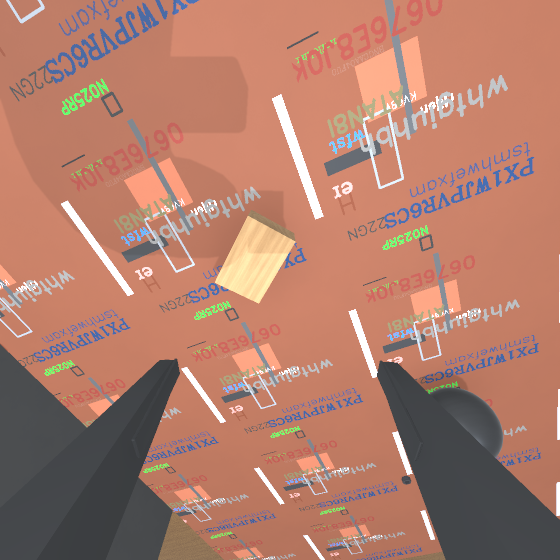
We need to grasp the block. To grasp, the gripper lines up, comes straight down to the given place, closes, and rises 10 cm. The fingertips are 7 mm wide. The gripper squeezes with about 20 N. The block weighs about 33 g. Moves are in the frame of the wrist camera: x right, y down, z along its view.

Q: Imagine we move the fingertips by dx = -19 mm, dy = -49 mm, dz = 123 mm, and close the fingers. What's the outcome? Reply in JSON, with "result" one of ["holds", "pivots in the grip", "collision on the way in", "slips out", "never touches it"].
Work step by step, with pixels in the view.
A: Open fingertips: [212, 255] and [296, 256]
Their height above the table: 9 mm
Way in: clear.
The fingers overlap it by 16 mm from their tips.
Width at the pads: 48 mm
Once gripped, the pads press on it about 20° from head-on.
Weight: about 33 g
Center of mass: [255, 257], 0 mm horizontally from the middle of where it's gripped
The pads can hold that.
Answer: {"result": "holds"}

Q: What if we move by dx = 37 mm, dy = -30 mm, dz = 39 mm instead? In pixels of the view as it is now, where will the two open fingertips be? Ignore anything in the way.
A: [286, 277] and [425, 278]

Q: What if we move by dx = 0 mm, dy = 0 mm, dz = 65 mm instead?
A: [221, 329] and [336, 331]
